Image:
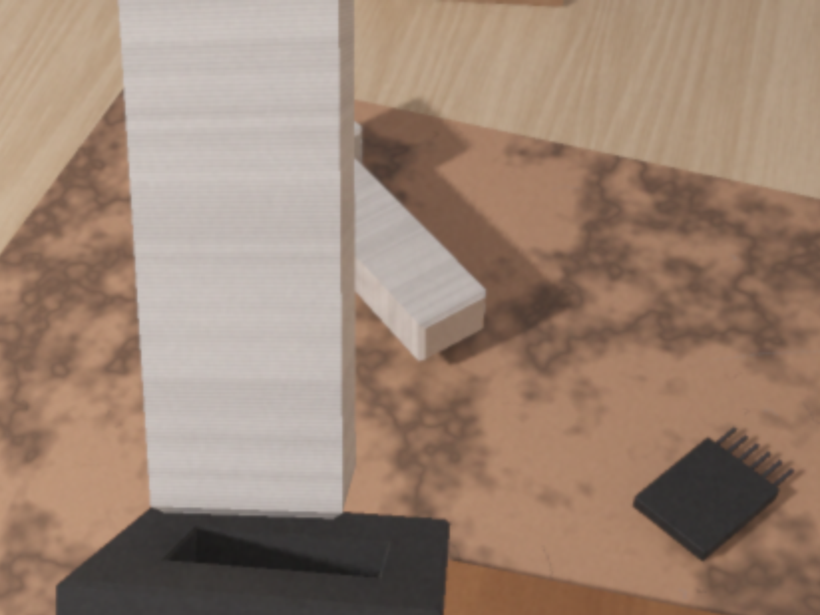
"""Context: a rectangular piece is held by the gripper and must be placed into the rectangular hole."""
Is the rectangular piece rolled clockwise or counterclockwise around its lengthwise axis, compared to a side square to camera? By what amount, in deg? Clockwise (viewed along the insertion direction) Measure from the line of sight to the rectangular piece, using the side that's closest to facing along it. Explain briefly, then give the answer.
Across its leading end, its midline runs from (176, 492) to (339, 497)
Square to the camera, that would run from (174, 497) to (339, 491)
So it's rolled about 10° clockwise
Answer: clockwise, 10°
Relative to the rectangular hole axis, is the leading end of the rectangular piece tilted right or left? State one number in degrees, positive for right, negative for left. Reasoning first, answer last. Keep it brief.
Leading end at (256, 494)
50 mm back along its center line: (241, 23)
If it were straight, that would be at (276, 29)
The difference has a component of 33.4 px left
At about 9.79 px/mm, that's 33.4 / 9.79 = 3.4 mm
Its rear end leans asin(3.4 / 50) = 4° that way, so its leading end points right
Answer: 4
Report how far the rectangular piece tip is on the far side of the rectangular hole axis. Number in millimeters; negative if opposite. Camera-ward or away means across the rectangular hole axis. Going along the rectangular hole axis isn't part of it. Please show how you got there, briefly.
Leading end at (256, 494), rectangular hole at (281, 550)
Gap along the axis ≈ 6.9 mm
Pushed straight in, it lands at (254, 554)
Its miss has a component of 5.2 px toward the camera
Scale that way ≈ 2.08 px/mm
Offset = 5.2 / 2.08 = 2.5 mm
Answer: -2.5
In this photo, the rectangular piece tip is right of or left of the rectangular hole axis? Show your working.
Leading end at (256, 494), rectangular hole at (281, 550)
Gap along the axis ≈ 6.9 mm
Pushed straight in, it lands at (254, 554)
Its miss has a component of 26.8 px left
Scale that way ≈ 8.75 px/mm
Offset = 26.8 / 8.75 = 3.1 mm
Answer: left
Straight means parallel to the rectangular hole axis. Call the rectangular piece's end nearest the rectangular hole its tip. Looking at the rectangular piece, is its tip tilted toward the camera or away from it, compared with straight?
away
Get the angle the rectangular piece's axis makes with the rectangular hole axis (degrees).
11°
